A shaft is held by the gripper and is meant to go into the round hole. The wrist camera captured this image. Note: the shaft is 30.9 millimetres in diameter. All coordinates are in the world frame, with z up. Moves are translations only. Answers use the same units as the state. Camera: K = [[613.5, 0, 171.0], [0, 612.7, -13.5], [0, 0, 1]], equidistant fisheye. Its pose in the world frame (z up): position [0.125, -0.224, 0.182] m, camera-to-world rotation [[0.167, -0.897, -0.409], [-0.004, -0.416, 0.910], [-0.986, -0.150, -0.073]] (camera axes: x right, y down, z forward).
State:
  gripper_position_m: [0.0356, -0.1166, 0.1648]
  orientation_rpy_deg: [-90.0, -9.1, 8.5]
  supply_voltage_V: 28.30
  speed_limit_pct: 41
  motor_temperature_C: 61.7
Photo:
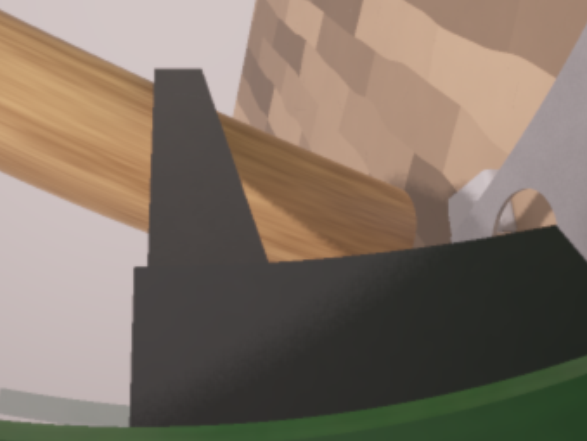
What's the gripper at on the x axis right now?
0.0356
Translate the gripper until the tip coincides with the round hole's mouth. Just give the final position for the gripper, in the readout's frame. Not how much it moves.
[0.0355, -0.1166, 0.1166]
